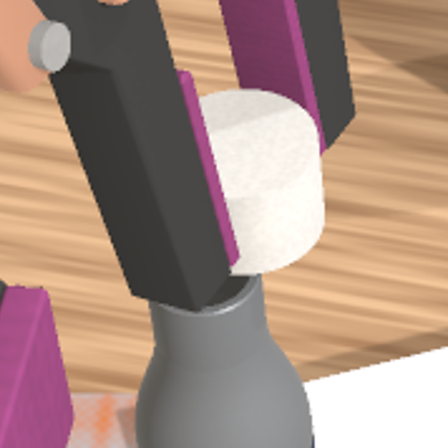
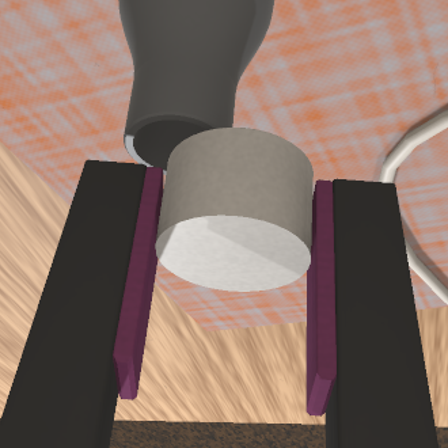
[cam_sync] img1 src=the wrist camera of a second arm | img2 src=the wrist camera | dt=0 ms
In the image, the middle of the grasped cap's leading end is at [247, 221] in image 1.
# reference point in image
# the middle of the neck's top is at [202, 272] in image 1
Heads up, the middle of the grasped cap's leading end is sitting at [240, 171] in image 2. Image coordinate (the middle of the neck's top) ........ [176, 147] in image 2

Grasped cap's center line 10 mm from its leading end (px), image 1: [239, 159]
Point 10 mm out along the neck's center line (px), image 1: [194, 211]
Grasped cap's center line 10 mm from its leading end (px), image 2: [234, 238]
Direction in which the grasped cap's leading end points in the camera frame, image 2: [0.09, -0.85, 0.52]
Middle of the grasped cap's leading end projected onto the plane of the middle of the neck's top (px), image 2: [241, 159]
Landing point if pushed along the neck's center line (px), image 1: [248, 232]
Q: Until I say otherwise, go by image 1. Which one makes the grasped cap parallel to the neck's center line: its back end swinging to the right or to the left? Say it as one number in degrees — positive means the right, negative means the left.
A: +1
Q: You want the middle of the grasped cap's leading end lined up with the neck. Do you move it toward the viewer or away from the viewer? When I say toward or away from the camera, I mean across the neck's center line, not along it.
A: Toward
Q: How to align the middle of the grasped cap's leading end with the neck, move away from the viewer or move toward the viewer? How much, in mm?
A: Toward, 5.9 mm
